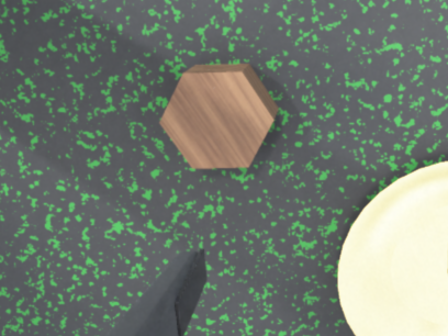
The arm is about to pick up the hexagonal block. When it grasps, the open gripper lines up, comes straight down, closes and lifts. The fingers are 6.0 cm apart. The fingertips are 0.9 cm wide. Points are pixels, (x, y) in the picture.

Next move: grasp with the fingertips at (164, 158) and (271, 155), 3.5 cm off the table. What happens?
The fingers miss it, and close on air.
